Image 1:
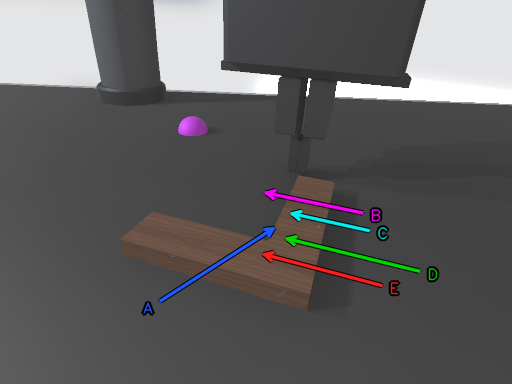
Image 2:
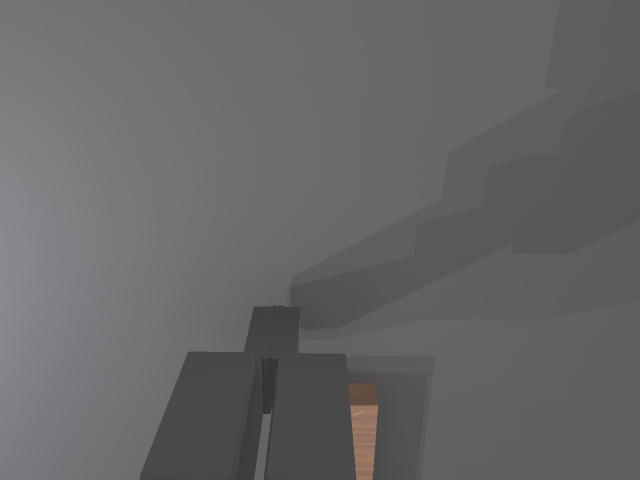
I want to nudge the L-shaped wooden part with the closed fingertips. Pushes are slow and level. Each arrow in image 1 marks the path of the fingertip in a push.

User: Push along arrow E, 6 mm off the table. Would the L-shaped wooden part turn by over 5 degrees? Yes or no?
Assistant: Yes
